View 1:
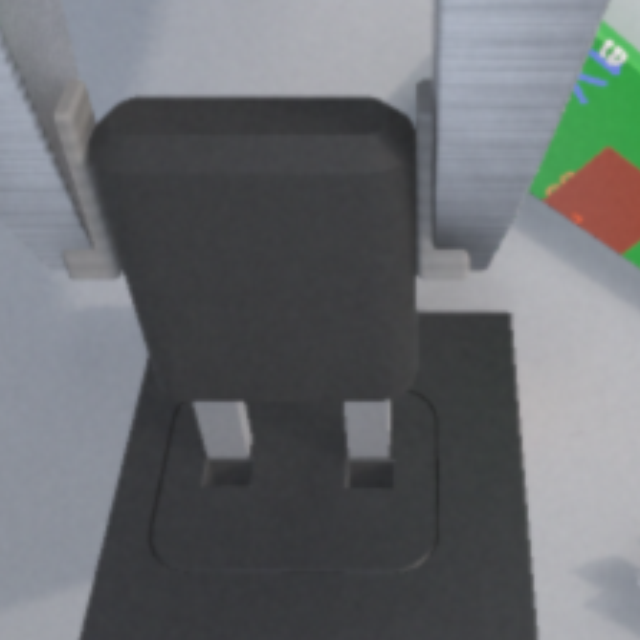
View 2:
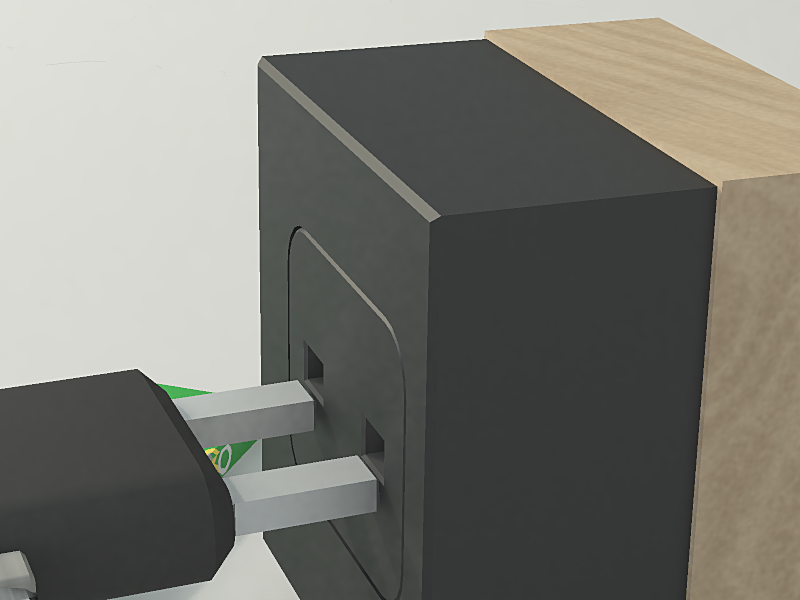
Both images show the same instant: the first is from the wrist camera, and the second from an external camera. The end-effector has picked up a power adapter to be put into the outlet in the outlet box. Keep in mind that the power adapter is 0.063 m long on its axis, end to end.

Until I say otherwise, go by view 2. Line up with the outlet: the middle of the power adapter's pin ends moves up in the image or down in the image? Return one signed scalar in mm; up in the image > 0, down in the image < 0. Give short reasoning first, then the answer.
Tip at [339, 441], outlet at [341, 409]
Gap along the axis ≈ 0.4 mm
Pushed straight in, it lands at [342, 441]
Its miss has a component of 32.0 px down in the image
Scale that way ≈ 8.58 px/mm
Offset = 32.0 / 8.58 = 3.7 mm
So: 3.7
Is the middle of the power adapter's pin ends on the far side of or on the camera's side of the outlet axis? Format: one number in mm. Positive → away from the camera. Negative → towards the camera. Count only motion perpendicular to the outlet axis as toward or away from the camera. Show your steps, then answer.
View 2: tip at [339, 441], outlet at [341, 409]
View 1: tip at [300, 449], outlet at [299, 472]
Let g be the gap along the axis, d the offset away from view 2's camera, and s the offset downward in view 2
s ≈ 3.7 mm
In view 2 it looks 0.8 mm out along the axis: 0.96 g + 0.28 d = 0.8
In view 1 it looks 0.5 mm across the axis (right is positive): 0.96 d - 0.27 s = 0.5
Solving: g = 0.4 mm, d = 1.6 mm
So: 1.6
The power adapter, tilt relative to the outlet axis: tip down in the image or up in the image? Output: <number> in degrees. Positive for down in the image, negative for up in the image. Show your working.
Tip at [339, 441]
30 mm back along its center line: [86, 483]
If it were straight, that would be at [85, 477]
The difference has a component of 5.7 px down in the image
At about 8.93 px/mm, that's 5.7 / 8.93 = 0.6 mm
Its tail end leans asin(0.6 / 30) = 1° that way, so its tip points up in the image
So: -1
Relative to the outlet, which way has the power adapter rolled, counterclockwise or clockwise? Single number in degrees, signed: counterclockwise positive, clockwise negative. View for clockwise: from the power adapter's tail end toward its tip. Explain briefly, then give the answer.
Across its tip, its midline runs from [338, 426] to [339, 457]
Matched to the outlet, that would run from [338, 426] to [339, 457]
So it's rolled about 0°
So: 0
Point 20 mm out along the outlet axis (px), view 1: [289, 392]
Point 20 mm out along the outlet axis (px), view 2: [173, 432]
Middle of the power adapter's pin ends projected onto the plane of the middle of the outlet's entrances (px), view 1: [300, 451]
